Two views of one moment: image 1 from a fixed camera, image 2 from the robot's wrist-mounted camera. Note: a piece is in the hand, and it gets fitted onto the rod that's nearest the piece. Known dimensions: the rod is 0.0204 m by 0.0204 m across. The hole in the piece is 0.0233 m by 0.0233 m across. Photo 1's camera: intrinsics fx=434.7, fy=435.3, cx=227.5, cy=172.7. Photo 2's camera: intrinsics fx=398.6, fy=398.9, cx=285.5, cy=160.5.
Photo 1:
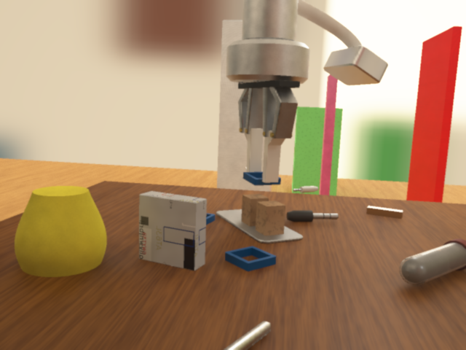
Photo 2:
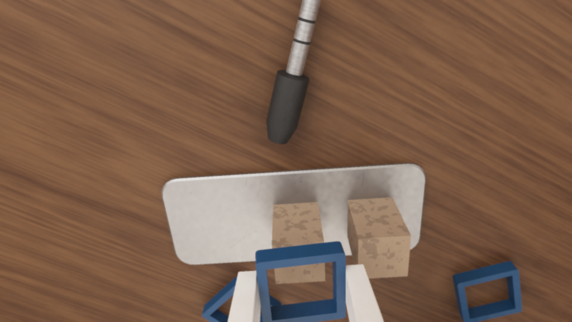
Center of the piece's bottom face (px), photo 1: (261, 181)
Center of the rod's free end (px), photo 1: (255, 196)
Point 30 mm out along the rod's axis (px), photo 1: (256, 167)
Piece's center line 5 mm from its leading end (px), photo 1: (261, 176)
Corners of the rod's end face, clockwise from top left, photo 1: (242, 194), (259, 193), (268, 197), (250, 198)
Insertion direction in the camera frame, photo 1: [-0.04, 0.99, 0.15]
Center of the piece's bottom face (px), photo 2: (300, 278)
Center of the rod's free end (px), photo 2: (299, 263)
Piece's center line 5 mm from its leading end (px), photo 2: (302, 288)
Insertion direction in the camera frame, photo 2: [-0.01, -0.44, 0.90]
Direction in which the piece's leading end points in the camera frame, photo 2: [-0.09, -0.43, 0.90]
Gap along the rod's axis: 15.4 mm
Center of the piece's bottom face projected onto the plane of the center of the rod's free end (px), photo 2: (298, 250)
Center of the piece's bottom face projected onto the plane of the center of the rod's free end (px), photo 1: (260, 196)

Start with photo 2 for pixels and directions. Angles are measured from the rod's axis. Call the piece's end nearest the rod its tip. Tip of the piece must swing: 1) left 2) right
2

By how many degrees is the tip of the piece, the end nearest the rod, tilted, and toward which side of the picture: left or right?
5° to the left

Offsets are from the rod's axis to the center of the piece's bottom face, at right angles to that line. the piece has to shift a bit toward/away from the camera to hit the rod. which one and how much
away, 6.1 mm
